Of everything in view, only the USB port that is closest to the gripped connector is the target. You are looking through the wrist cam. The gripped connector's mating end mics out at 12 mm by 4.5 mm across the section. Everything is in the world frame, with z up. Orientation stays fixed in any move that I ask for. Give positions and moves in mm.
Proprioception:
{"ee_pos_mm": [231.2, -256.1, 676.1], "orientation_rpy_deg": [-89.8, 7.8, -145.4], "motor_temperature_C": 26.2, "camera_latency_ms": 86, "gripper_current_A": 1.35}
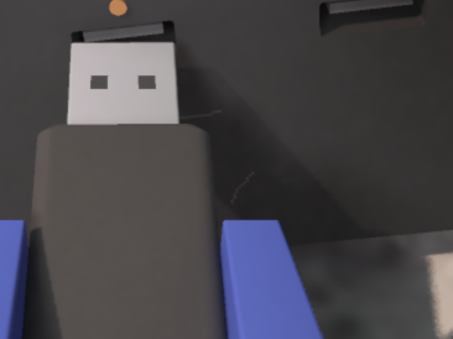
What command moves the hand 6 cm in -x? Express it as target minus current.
[-60.0, 0.0, 0.0]
